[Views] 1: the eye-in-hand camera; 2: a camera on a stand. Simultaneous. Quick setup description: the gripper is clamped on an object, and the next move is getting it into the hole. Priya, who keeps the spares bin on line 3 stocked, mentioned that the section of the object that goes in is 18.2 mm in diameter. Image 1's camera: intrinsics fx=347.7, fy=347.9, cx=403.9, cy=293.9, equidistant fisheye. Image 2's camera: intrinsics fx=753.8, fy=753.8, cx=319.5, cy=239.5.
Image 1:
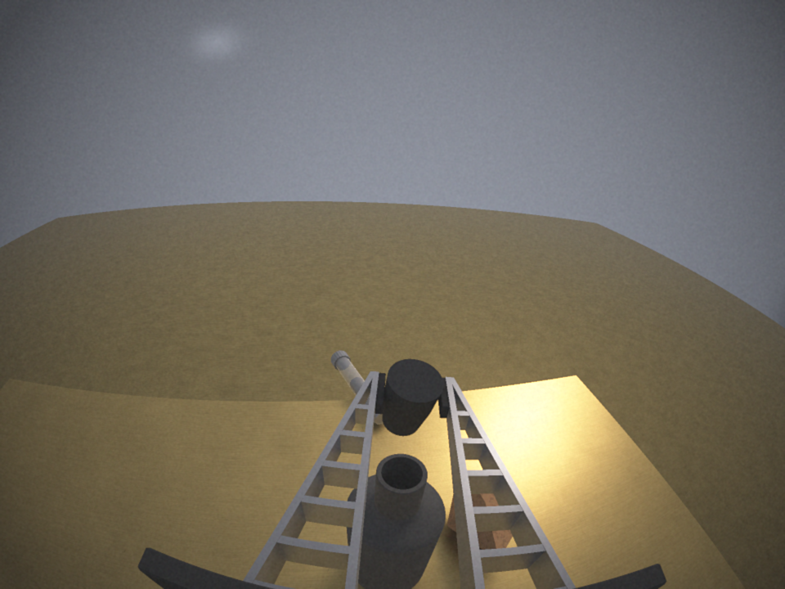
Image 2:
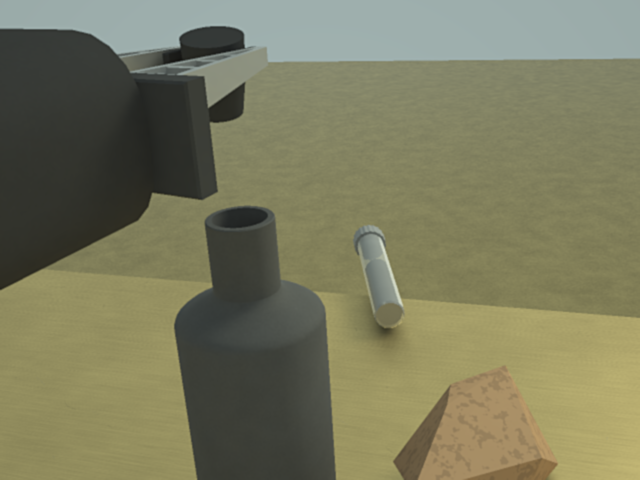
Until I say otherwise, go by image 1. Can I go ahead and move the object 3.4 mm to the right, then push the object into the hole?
Not yet. Swing the object's upper end 8° to the left and 9° further from the camera, pivoting on its bottom. Then make that move, and push it straight in.
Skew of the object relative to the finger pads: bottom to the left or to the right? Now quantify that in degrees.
left, 7°
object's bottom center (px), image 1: (401, 420)
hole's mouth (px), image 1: (402, 472)
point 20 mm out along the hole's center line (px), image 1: (406, 445)
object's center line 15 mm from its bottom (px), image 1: (409, 396)
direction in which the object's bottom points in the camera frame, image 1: [-0.21, 0.80, 0.56]
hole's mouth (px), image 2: (239, 217)
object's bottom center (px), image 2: (220, 112)
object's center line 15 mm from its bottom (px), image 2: (215, 67)
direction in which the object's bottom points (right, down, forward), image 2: [0.03, 0.83, 0.56]
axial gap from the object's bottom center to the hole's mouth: 34.8 mm
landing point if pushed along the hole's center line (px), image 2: (231, 216)
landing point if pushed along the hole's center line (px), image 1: (394, 471)
